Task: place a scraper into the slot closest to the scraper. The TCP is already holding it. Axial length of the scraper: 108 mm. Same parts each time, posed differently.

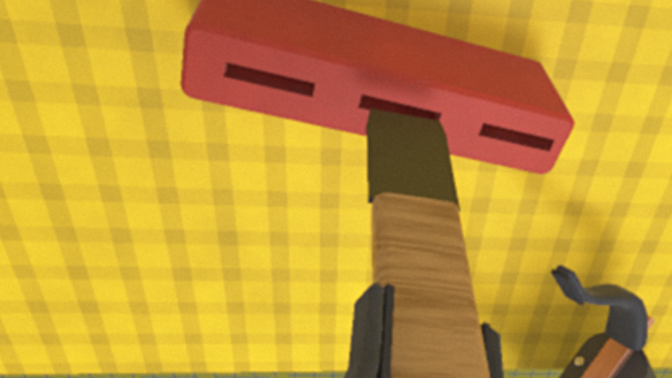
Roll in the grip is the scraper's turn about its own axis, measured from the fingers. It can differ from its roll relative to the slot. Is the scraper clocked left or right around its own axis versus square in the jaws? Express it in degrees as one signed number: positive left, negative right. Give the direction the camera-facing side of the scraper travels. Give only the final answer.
19
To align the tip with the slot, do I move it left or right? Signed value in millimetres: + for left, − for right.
1.3
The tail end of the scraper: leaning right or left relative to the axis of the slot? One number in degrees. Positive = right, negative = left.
-1
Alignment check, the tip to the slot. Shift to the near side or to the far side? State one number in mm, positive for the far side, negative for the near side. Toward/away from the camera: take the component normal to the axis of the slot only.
3.4
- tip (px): (405, 116)
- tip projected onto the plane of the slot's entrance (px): (402, 101)

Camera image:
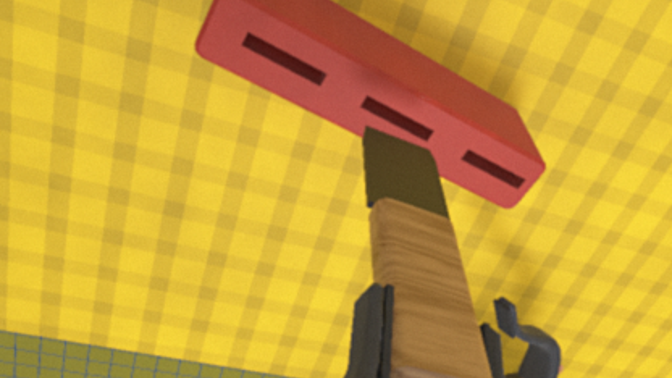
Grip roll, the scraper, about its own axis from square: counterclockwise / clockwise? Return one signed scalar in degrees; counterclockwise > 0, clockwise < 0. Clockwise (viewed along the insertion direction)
6
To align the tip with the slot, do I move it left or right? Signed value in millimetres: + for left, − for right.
-1.2
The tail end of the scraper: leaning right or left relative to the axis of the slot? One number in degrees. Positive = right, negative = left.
0
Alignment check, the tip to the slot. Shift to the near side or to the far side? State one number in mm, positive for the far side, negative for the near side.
2.8
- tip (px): (397, 138)
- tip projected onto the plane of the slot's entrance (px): (393, 112)

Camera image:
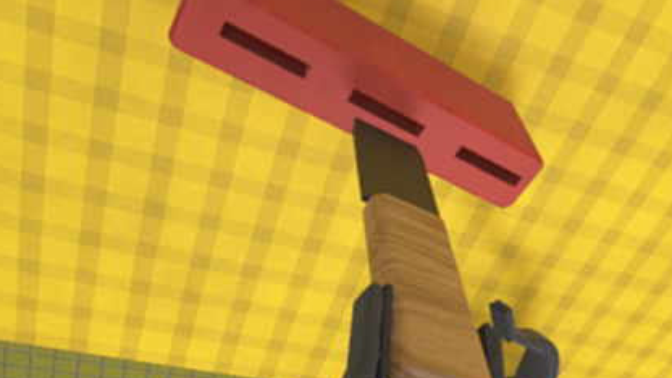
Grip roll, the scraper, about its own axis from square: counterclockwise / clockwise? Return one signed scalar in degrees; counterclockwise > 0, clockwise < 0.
0
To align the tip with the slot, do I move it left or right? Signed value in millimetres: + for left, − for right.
-1.3
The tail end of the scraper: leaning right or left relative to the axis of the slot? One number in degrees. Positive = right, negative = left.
2
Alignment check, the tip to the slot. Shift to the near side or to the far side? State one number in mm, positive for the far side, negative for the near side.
-1.9
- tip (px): (386, 133)
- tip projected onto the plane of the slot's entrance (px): (384, 119)

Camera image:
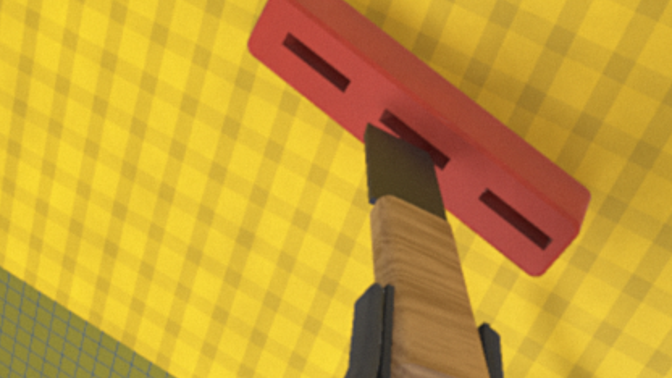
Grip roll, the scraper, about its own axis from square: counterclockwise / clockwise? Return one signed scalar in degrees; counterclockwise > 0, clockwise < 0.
0
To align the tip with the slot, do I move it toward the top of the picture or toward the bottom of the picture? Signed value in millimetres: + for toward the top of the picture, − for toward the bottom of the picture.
-2.3
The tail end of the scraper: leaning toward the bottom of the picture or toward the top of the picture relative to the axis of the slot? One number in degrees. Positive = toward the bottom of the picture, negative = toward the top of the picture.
28
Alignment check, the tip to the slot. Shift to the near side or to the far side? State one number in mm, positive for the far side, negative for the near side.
-2.8
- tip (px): (397, 138)
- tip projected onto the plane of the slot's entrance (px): (404, 136)

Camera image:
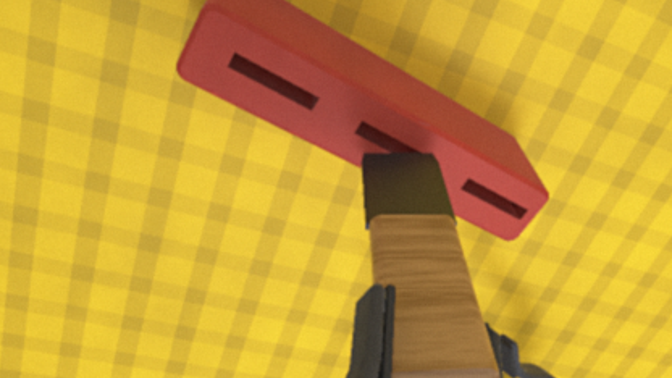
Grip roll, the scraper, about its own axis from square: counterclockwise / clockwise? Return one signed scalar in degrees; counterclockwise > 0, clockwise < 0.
29
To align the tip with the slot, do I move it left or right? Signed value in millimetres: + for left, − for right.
0.6
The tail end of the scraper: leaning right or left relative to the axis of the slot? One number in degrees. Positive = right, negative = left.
-1
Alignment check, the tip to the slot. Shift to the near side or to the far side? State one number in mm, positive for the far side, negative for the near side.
-2.2
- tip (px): (398, 153)
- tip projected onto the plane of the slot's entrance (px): (397, 151)

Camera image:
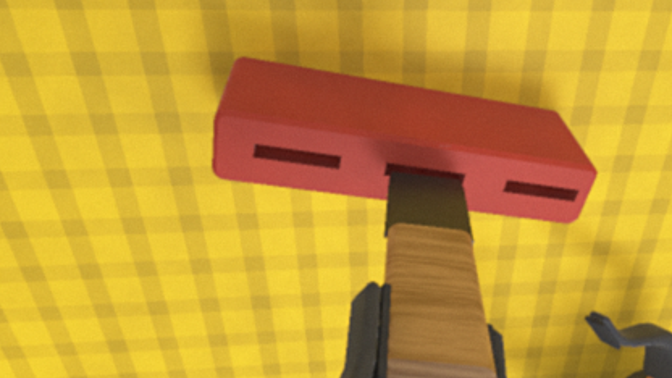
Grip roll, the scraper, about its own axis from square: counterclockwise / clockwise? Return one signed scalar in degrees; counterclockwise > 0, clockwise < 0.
24
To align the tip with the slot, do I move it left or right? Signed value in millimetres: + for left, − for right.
0.0
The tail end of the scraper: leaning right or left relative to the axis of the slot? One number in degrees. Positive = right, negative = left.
-4
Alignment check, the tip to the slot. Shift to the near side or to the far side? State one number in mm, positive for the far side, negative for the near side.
0.0
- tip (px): (425, 177)
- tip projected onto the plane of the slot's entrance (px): (425, 174)

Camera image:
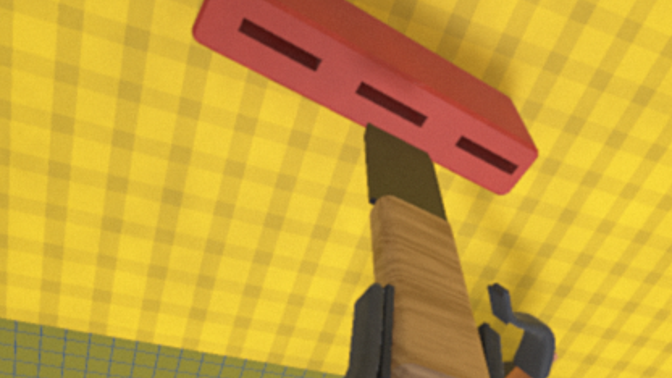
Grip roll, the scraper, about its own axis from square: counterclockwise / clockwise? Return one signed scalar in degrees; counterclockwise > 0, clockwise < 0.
0
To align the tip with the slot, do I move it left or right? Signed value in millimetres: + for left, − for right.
0.0
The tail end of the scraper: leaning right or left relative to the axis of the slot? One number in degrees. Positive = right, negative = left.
0
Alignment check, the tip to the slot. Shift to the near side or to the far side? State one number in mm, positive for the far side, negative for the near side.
0.0
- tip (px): (397, 138)
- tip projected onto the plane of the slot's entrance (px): (392, 105)

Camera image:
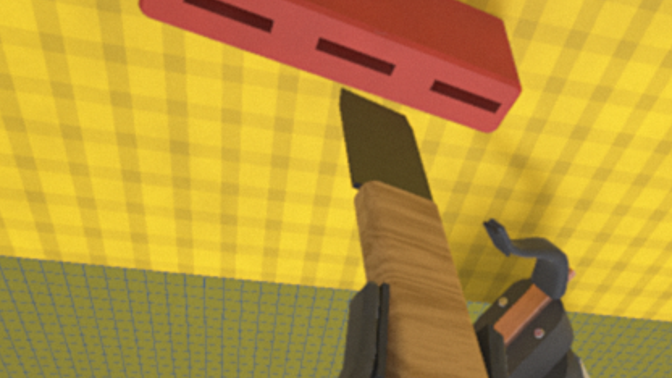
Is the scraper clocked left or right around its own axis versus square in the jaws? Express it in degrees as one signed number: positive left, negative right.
0
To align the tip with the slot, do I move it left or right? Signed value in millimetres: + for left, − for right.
6.1
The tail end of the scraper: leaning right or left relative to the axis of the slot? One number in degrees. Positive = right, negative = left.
7
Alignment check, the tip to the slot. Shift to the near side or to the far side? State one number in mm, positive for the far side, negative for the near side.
2.9
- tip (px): (373, 102)
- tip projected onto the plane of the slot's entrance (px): (373, 50)
